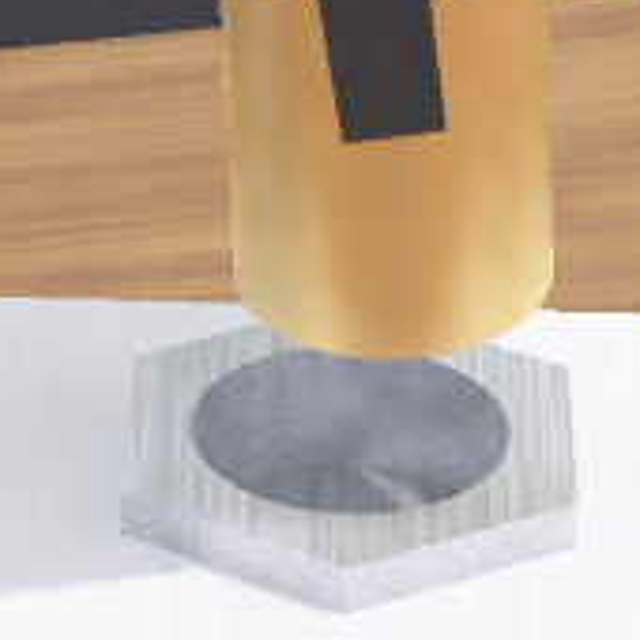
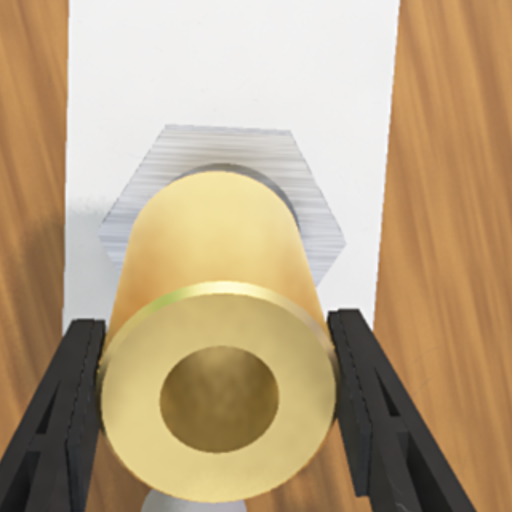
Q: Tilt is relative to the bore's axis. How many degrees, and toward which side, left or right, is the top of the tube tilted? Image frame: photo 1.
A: 3 degrees, left
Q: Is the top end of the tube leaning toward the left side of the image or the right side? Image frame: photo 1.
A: Left side
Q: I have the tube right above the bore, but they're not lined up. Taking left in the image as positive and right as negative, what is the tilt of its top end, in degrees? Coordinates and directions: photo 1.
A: 3°
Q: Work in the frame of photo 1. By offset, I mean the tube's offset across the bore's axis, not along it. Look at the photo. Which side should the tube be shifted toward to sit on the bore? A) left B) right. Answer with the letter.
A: A
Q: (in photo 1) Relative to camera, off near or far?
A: Far
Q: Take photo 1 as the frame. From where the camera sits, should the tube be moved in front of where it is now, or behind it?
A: in front
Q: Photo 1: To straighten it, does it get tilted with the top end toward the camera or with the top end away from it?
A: Top away
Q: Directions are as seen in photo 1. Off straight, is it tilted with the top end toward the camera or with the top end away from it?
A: Top toward
